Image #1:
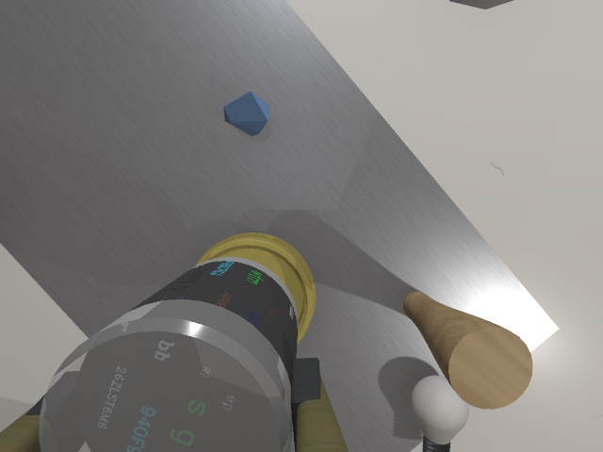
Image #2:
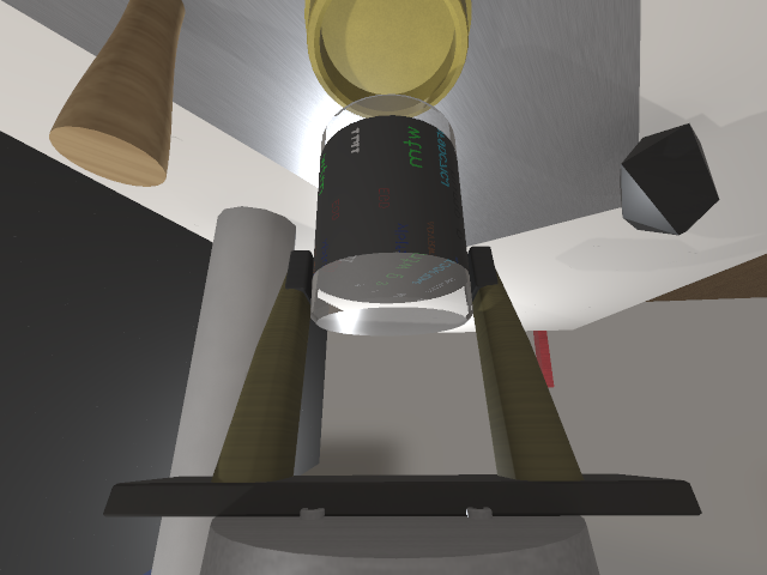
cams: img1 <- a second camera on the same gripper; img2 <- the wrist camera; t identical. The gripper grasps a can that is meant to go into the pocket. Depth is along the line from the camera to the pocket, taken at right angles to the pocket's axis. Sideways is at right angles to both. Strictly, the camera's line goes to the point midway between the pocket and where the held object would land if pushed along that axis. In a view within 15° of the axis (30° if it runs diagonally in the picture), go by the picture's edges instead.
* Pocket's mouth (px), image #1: (248, 303)
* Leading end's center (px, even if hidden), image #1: (232, 320)
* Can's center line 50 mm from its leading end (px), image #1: (192, 390)
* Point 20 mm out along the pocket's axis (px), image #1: (242, 316)
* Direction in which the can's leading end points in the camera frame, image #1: [0.01, -0.10, 1.00]
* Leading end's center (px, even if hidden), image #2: (387, 149)
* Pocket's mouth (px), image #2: (387, 59)
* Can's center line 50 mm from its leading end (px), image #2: (390, 266)
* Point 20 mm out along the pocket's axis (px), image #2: (387, 97)
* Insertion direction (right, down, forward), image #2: [0.01, -0.96, 0.27]
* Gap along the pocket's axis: 41.4 mm
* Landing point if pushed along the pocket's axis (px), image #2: (388, 70)
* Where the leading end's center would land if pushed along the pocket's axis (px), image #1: (246, 294)
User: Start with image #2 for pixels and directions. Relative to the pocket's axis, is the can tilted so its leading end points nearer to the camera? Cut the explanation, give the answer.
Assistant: No
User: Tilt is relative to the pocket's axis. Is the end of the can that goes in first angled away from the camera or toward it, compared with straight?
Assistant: away
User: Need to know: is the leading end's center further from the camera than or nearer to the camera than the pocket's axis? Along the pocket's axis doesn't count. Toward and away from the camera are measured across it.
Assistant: Further
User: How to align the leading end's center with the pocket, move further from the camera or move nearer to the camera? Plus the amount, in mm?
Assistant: Nearer, 4.8 mm
